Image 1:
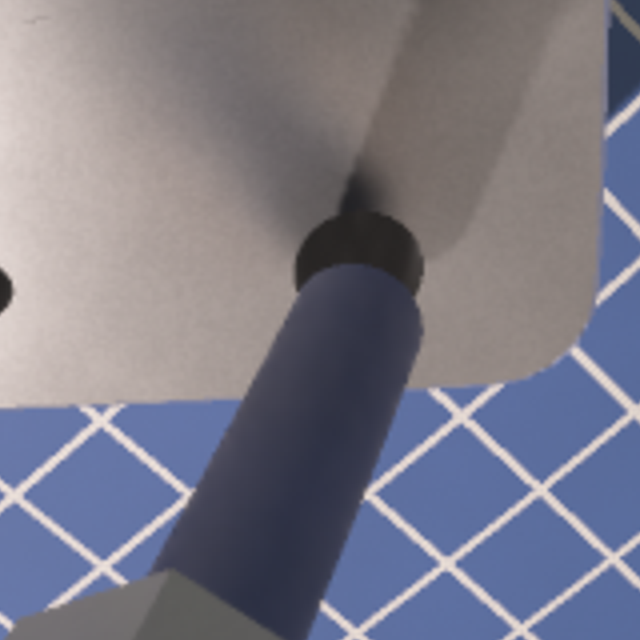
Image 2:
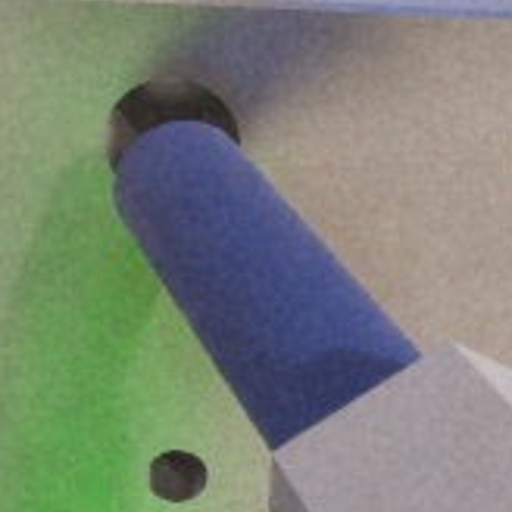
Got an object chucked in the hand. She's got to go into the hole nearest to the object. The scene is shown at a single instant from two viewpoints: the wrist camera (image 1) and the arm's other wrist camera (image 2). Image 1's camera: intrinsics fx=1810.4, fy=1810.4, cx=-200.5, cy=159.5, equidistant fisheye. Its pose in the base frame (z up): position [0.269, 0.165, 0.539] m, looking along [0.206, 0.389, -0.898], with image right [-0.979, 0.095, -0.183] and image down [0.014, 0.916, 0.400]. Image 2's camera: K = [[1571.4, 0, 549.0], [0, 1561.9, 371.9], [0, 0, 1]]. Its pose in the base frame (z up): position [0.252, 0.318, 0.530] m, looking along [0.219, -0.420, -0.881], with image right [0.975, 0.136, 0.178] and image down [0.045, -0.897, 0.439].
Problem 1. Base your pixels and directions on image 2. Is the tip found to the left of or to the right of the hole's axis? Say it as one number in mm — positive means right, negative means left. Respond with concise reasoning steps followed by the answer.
Tip at [182, 186], hole at [172, 143]
Gap along the axis ≈ 13.6 mm
Pushed straight in, it lands at [185, 146]
Its miss has a component of 13.2 px right
Scale that way ≈ 9.0 px/mm
Offset = 13.2 / 9.0 = 1.5 mm
Final answer: 1.5

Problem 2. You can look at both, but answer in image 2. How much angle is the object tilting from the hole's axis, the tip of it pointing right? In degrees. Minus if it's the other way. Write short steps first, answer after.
Tip at [182, 186]
50 mm back along its center line: [344, 400]
If it were straight, that would be at [164, 395]
The difference has a component of 181.4 px right
At about 12.57 px/mm, that's 181.4 / 12.57 = 14.4 mm
Its rear end leans asin(14.4 / 50) = 17° that way, so its tip points left
Final answer: -17

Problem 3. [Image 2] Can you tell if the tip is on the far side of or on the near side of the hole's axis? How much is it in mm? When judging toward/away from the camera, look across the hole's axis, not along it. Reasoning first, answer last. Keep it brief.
Image 2: tip at [182, 186], hole at [172, 143]
Image 1: tip at [357, 325], hole at [358, 270]
Let g be the gap along the axis, d the offset away from image 2's camera, and s the offset to the right in image 2
s ≈ 1.5 mm
In image 2 it looks 4.4 mm out along the axis: 0.31 g + 0.95 d - 0.01 s = 4.4
In image 1 it looks 5.7 mm out along the axis: 0.46 g - 0.85 d - 0.24 s = 5.7
Solving: g = 13.6 mm, d = 0.2 mm
Final answer: 0.2 mm to the far side

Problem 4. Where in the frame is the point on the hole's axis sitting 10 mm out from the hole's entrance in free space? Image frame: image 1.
[367, 312]

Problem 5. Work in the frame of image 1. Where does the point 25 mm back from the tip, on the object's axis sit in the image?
[305, 441]

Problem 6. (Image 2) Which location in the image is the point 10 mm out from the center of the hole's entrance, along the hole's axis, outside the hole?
[169, 171]

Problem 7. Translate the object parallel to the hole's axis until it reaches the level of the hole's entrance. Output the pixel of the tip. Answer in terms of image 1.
[346, 268]

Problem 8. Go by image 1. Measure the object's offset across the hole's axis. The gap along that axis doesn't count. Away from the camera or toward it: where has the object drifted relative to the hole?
Toward it
